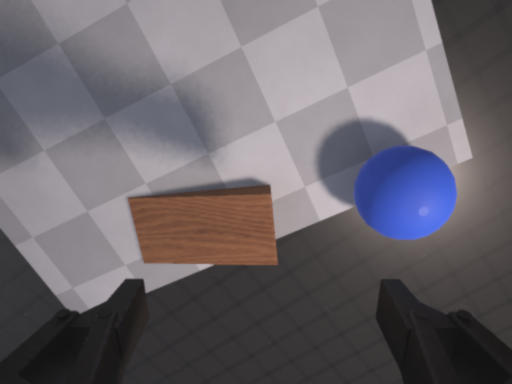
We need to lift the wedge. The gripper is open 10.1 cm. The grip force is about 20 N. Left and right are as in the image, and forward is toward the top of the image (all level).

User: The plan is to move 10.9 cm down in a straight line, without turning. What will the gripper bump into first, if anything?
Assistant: The ball
